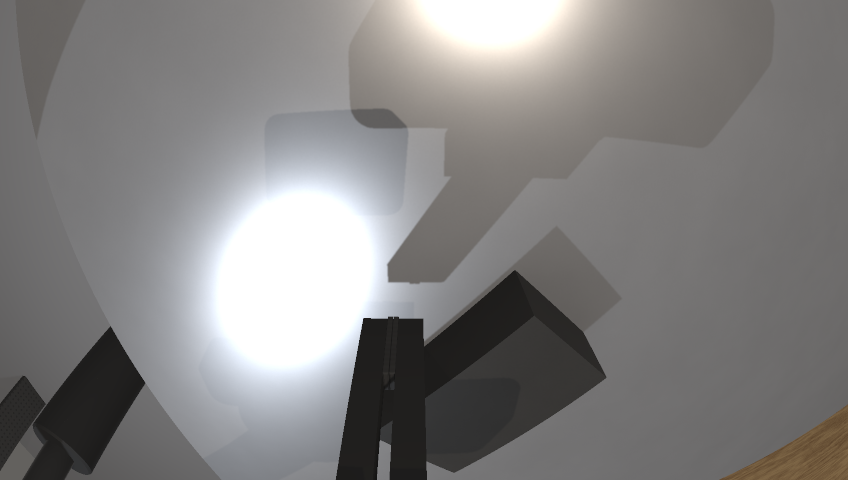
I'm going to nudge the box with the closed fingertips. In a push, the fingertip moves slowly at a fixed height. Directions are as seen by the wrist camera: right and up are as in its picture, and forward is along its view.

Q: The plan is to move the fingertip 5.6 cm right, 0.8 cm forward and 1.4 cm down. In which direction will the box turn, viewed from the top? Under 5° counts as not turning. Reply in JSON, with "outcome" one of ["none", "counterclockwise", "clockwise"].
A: {"outcome": "clockwise"}

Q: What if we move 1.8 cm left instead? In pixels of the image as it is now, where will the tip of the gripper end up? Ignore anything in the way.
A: [350, 323]

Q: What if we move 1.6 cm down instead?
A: [394, 362]

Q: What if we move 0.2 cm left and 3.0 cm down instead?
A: [389, 391]
